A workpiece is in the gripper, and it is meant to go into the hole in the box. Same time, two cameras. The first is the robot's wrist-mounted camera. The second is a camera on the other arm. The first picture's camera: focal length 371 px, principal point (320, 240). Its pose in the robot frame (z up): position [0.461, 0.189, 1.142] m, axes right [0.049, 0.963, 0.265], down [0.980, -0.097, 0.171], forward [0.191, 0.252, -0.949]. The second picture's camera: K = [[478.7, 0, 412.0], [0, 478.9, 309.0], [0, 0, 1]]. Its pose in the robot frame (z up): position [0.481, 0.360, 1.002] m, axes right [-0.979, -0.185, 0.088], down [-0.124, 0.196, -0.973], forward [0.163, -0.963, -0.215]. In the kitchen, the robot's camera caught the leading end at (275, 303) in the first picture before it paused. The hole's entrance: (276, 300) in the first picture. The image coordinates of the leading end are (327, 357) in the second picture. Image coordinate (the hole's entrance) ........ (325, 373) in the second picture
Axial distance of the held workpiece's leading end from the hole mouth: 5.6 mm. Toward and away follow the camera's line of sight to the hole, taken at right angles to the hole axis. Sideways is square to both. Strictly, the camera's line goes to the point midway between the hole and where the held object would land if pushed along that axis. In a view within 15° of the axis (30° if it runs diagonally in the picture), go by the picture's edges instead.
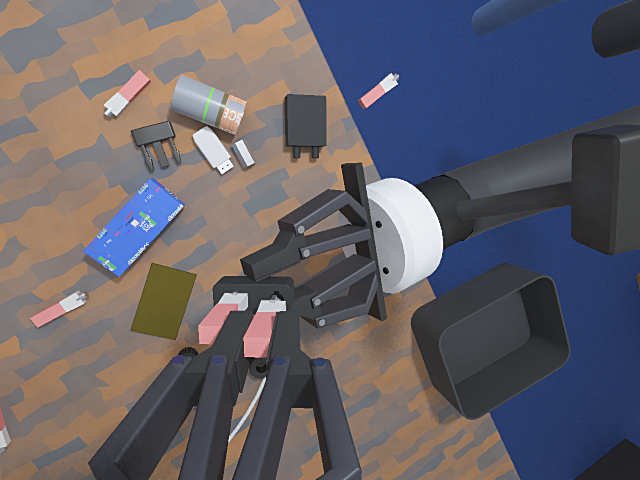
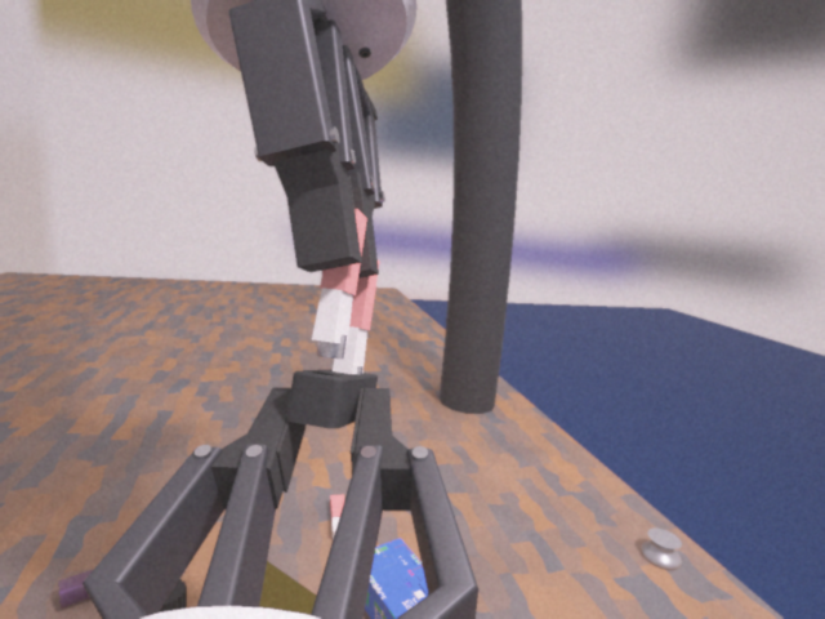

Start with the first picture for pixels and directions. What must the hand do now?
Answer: It's lined up and straight, so guide it straight in.
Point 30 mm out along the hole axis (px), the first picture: (267, 322)
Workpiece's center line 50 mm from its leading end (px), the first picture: (257, 347)
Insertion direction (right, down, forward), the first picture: [0.03, -0.19, 0.98]
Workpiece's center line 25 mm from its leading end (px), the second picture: (339, 284)
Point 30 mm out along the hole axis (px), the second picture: (338, 286)
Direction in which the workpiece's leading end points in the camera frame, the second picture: [-0.14, 0.99, -0.08]
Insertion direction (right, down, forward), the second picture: [-0.14, 0.99, -0.08]
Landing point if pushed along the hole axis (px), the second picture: (325, 373)
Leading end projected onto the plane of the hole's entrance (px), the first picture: (276, 300)
